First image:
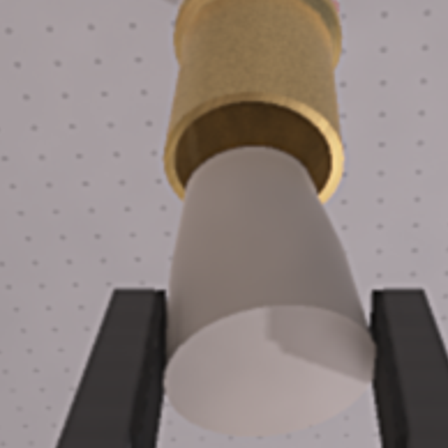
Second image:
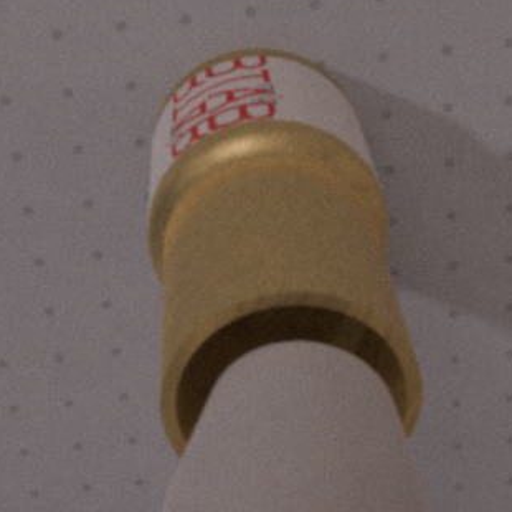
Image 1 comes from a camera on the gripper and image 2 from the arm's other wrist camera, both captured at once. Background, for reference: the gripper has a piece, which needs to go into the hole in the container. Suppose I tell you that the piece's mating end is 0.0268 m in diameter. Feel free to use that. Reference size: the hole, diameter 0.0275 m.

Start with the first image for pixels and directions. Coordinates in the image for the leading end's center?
(248, 194)
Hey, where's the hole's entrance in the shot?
(253, 164)
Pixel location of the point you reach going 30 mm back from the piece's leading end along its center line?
(269, 354)
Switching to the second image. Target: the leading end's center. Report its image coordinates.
(301, 420)
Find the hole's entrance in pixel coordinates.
(291, 402)
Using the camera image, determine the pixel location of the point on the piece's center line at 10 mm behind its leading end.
(298, 482)
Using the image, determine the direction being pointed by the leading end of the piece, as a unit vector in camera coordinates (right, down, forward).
[0.09, -0.40, 0.91]
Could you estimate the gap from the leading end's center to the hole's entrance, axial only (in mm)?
5 mm
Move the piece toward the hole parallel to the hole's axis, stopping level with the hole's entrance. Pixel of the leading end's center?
(296, 389)
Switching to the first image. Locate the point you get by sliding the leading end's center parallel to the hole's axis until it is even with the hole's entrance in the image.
(249, 172)
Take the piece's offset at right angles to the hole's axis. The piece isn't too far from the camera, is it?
Yes, it is.
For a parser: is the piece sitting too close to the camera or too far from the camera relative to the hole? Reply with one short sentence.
It is too far from the camera.
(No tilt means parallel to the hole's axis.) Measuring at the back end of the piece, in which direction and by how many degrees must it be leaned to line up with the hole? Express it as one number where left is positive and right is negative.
+7°
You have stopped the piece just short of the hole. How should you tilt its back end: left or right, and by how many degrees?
Left, 7°
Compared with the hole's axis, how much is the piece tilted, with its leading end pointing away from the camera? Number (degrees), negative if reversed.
-1
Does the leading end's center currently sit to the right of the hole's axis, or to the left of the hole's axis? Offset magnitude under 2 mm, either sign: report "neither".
neither
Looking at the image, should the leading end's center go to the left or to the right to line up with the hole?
Right
